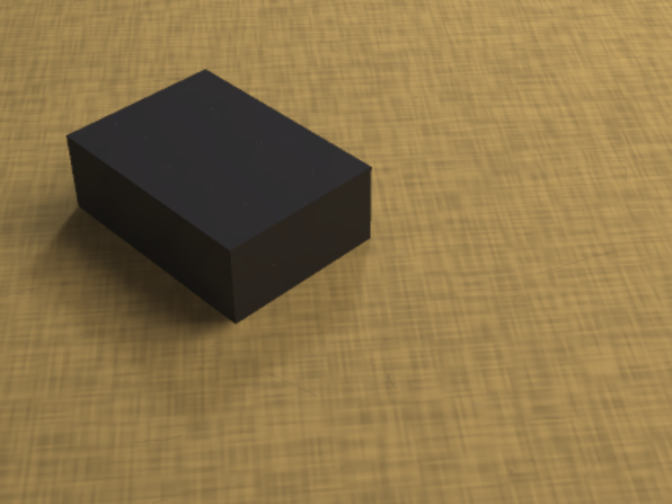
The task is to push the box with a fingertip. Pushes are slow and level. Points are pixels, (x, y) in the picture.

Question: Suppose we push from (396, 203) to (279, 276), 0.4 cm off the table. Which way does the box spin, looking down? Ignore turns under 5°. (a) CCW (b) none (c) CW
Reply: c
